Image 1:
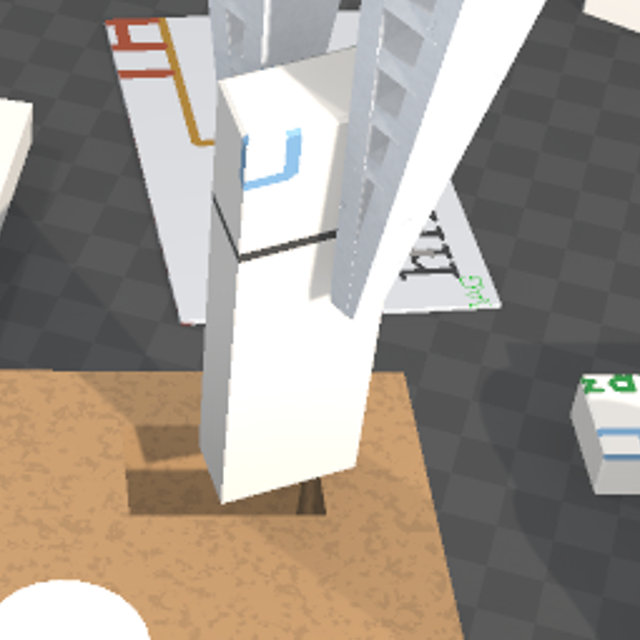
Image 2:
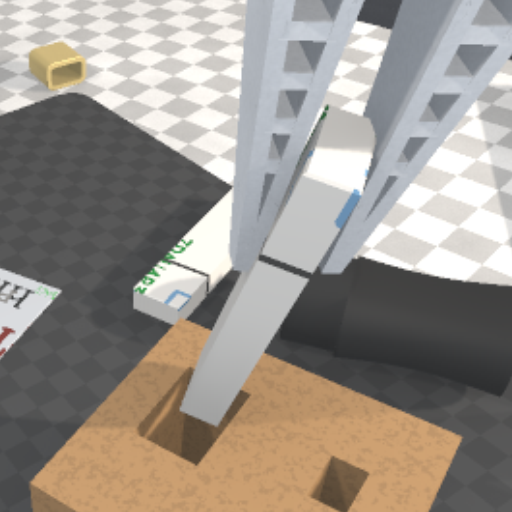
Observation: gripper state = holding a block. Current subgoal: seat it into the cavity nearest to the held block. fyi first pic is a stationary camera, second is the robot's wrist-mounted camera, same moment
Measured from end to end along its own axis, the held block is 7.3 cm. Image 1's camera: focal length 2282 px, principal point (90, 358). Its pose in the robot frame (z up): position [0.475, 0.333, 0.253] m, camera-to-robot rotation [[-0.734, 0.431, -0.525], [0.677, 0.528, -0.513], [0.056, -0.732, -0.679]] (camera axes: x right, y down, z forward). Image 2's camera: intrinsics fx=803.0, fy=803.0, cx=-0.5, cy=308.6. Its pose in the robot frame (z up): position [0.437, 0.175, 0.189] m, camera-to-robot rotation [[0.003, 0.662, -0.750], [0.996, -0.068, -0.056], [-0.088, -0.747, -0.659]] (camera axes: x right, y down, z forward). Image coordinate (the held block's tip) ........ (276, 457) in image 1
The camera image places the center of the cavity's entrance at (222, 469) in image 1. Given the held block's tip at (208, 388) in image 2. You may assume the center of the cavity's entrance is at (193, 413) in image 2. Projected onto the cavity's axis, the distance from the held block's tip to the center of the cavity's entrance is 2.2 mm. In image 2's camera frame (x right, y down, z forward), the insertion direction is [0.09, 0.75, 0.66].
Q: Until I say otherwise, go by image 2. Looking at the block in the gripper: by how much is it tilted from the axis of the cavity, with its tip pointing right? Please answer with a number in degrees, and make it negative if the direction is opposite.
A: -11.8
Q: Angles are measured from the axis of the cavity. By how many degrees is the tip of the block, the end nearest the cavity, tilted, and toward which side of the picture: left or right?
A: 11.8° to the left
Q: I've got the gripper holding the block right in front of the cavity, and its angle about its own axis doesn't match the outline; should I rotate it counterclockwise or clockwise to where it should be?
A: Rotate it 14.2° clockwise.
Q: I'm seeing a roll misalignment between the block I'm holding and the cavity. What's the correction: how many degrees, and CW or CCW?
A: 14.2° CW
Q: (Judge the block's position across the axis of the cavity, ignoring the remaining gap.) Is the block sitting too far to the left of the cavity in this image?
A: No
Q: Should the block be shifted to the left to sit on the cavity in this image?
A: Yes
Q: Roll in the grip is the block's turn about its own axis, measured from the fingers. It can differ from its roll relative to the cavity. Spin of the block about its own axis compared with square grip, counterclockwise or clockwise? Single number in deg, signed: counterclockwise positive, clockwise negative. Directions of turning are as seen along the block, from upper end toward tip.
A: -23.9
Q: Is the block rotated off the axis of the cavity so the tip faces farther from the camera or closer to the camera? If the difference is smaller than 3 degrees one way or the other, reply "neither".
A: farther
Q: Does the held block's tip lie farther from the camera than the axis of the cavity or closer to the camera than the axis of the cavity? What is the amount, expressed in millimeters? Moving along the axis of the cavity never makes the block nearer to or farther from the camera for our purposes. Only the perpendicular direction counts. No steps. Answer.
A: farther, 6.0 mm
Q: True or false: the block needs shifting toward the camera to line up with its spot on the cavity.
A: True
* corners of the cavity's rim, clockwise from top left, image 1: (121, 425), (311, 426), (326, 515), (129, 515)
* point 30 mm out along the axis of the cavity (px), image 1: (247, 288)
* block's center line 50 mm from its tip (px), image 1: (302, 226)
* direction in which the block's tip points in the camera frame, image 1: [0.02, 0.53, 0.85]
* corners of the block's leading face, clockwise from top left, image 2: (202, 353), (234, 367), (214, 424), (181, 410)
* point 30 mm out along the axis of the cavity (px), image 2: (203, 312)
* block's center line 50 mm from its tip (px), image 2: (288, 245)
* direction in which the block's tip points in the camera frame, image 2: [-0.06, 0.57, 0.82]
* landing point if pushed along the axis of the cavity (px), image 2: (207, 395)
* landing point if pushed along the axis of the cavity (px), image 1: (274, 470)
